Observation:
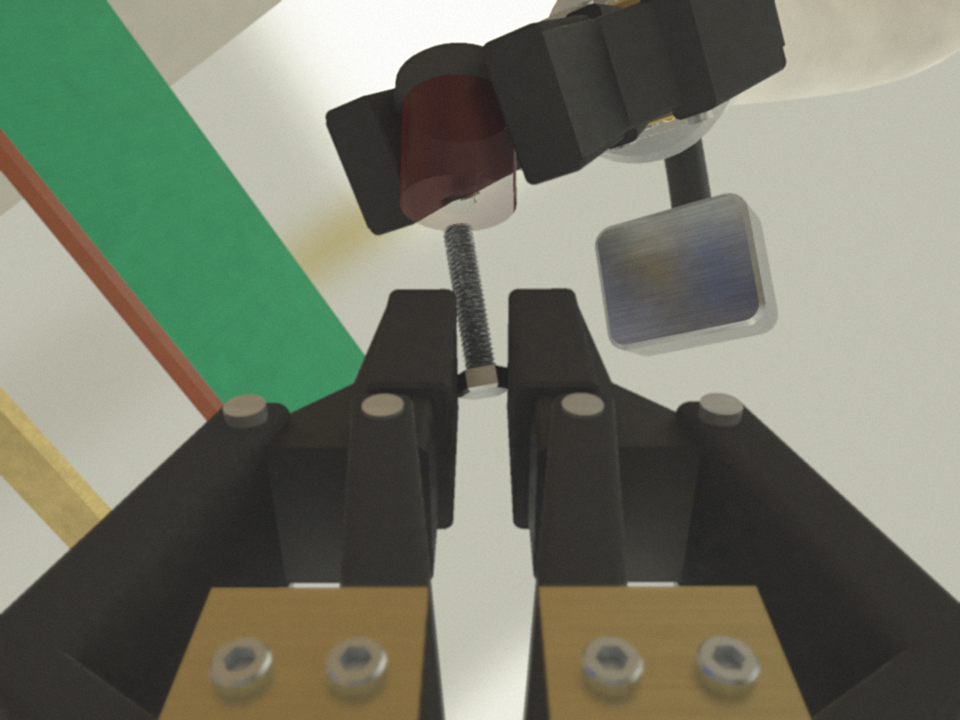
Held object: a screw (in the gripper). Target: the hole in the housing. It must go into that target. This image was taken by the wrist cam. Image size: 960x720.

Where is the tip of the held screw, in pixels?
(457, 229)

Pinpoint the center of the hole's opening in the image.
(458, 205)

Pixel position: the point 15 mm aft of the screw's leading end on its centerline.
(472, 316)

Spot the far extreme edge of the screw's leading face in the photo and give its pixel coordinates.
(457, 235)

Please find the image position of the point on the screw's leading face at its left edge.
(442, 231)

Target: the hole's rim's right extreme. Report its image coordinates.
(475, 205)

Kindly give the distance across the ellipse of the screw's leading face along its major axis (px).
30 px

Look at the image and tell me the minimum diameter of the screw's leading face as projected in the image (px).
12 px

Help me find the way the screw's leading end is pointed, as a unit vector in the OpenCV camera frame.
[-0.16, -0.96, 0.25]

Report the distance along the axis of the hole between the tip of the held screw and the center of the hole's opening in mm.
3.6 mm

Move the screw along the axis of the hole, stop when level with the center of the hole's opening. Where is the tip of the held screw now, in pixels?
(457, 209)

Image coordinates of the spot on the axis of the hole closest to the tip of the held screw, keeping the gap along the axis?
(458, 225)

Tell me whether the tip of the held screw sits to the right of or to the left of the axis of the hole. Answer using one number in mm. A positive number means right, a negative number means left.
-0.2

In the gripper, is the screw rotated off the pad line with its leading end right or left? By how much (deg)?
Left, 9 degrees

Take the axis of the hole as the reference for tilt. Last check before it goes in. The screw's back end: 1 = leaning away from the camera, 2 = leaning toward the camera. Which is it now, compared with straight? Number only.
1

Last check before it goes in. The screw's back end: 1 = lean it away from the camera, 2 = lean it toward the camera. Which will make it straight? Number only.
2

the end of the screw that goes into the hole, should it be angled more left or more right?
right

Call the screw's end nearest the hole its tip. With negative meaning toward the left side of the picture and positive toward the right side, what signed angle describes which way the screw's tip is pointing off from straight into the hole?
-9°

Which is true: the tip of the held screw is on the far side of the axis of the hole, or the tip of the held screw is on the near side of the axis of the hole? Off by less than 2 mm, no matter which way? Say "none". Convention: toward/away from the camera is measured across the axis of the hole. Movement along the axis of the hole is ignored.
none

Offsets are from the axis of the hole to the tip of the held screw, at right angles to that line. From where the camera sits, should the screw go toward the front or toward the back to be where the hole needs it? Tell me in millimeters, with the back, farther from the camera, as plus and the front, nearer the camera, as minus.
-1.3 mm
